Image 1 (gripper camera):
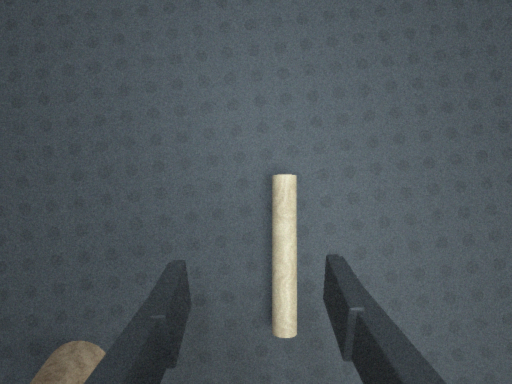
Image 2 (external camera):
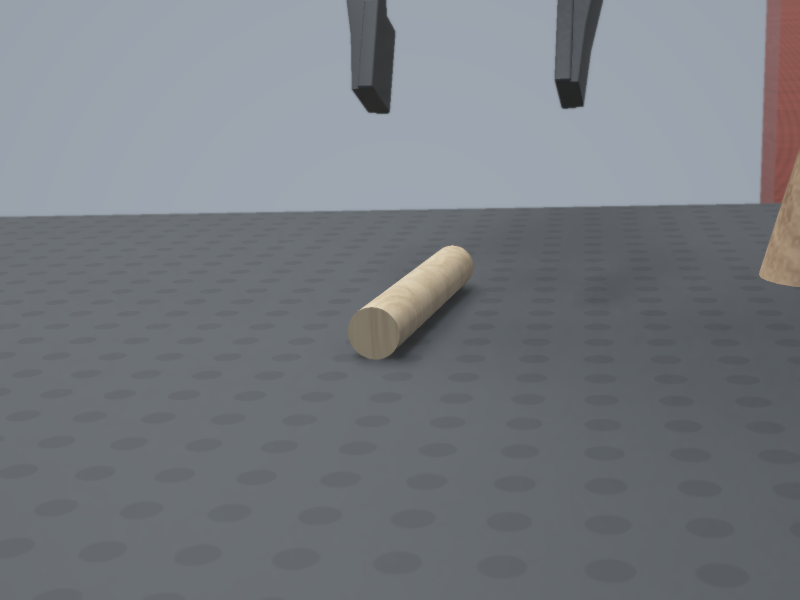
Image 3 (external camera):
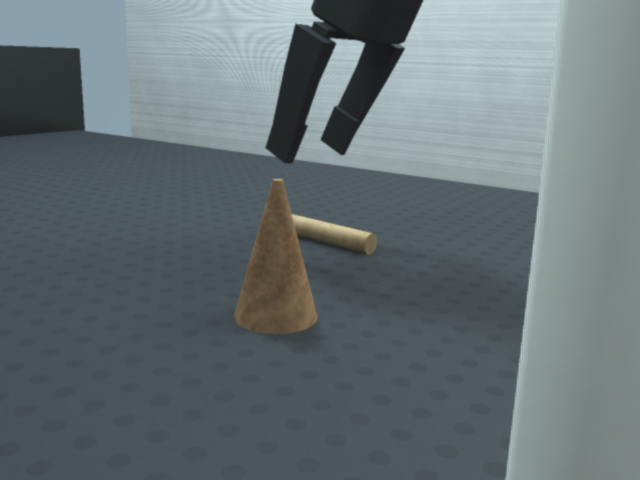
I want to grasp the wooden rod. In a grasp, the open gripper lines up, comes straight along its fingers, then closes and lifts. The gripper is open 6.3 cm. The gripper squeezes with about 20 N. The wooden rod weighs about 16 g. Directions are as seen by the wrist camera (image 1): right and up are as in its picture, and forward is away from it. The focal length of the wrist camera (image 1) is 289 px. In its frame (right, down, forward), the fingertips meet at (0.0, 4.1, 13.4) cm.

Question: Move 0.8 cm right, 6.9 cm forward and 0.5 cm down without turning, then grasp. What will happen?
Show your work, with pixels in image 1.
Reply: Open fingertips: (222, 258) and (311, 255)
Their height above the table: 1.1 cm
Way in: clear.
The fingers overlap it by 1.2 cm from their tips.
Width at the pads: 1.8 cm
Once gripped, the pads press on it about 10° from head-on.
Weight: about 16 g
Center of mass: (284, 253)
The pads can hold that.
Answer: It's held firmly, and lifts cleanly.

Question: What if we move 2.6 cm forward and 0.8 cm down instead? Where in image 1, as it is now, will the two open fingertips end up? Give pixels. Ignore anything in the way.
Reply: (199, 281) and (313, 277)

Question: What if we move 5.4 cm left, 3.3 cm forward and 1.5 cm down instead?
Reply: (107, 291) and (216, 287)

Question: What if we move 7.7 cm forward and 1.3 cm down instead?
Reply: (213, 267) and (299, 264)

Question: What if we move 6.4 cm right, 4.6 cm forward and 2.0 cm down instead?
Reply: (308, 291) and (409, 287)

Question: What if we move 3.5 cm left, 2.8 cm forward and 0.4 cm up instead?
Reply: (137, 260) and (249, 256)

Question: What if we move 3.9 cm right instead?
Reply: (272, 282) and (407, 277)

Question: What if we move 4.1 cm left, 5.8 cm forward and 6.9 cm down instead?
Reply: (147, 358) and (241, 354)

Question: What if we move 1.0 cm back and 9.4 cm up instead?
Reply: (183, 70) and (329, 66)
